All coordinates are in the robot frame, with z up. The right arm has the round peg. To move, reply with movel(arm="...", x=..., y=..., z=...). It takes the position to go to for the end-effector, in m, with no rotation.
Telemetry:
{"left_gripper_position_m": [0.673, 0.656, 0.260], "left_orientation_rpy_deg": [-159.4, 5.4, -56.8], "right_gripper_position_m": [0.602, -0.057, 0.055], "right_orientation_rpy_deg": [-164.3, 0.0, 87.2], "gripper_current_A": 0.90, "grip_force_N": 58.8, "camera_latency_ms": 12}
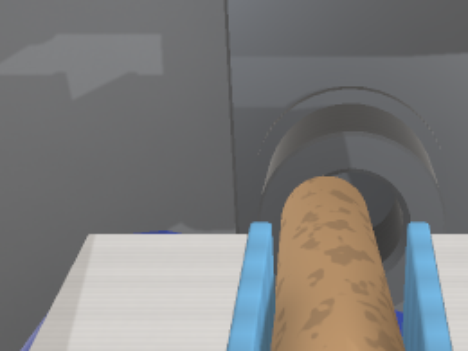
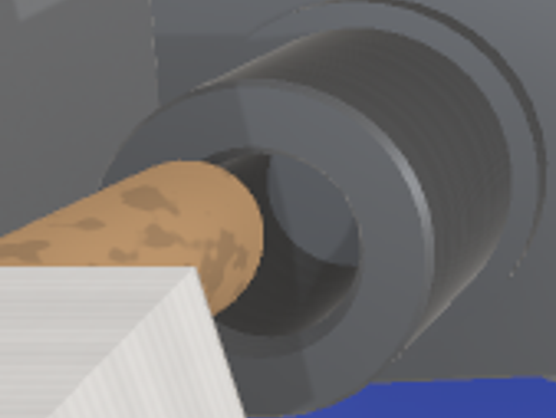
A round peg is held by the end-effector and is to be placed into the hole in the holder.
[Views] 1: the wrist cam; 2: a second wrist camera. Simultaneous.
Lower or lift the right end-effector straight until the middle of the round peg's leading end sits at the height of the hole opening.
movel(arm="right", x=0.602, y=-0.057, z=0.053)
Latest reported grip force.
58.8 N
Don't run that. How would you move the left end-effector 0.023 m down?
movel(arm="left", x=0.673, y=0.656, z=0.237)
